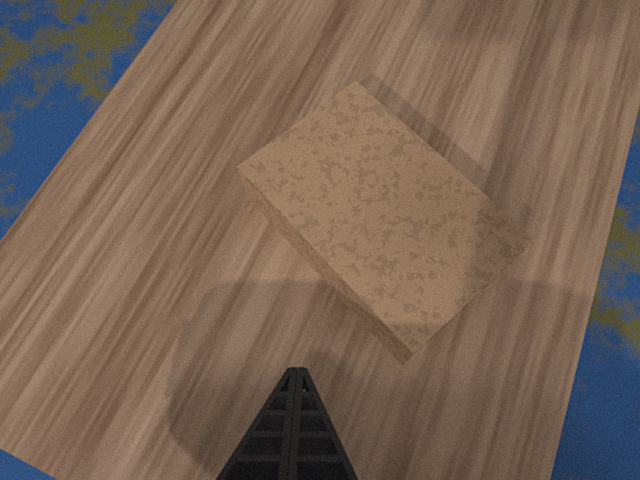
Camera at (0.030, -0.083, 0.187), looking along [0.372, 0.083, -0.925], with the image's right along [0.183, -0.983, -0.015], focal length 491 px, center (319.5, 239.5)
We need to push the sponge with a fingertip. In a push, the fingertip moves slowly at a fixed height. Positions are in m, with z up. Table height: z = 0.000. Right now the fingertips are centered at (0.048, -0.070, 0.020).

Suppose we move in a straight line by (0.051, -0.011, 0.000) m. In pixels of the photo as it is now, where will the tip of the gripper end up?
(355, 239)

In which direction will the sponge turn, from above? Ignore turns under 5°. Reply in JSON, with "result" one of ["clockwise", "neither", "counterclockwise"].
{"result": "neither"}
